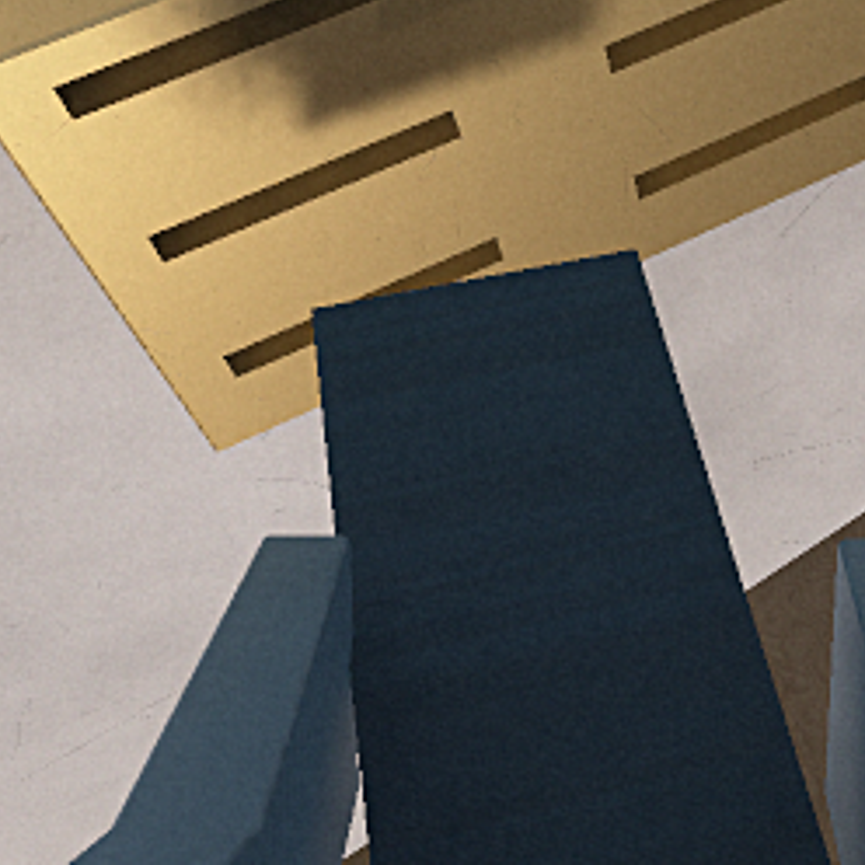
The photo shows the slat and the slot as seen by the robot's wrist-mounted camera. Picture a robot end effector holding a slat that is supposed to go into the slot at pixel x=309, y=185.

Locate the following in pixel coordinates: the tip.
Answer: x=477, y=285
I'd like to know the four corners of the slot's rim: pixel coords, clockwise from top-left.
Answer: x=147, y=236, x=452, y=109, x=461, y=137, x=163, y=263
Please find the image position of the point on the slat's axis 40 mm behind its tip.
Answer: x=568, y=714
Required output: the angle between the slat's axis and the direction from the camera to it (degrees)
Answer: 55.2°
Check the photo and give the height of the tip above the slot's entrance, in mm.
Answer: 19.2 mm
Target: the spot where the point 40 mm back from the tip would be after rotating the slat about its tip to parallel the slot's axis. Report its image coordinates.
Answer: x=649, y=670
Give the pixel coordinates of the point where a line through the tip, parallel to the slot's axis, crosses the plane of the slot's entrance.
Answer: x=418, y=153
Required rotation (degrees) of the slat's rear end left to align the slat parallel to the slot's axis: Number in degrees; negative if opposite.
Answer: -9.8
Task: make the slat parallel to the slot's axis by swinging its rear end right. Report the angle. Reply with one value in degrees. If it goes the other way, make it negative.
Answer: +9.8
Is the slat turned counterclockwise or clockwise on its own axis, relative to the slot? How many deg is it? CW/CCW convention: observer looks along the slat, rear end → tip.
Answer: clockwise, 9.5°
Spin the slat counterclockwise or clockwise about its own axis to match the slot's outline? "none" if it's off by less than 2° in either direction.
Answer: counterclockwise
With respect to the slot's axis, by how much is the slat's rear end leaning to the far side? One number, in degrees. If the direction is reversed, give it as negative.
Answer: +3.1
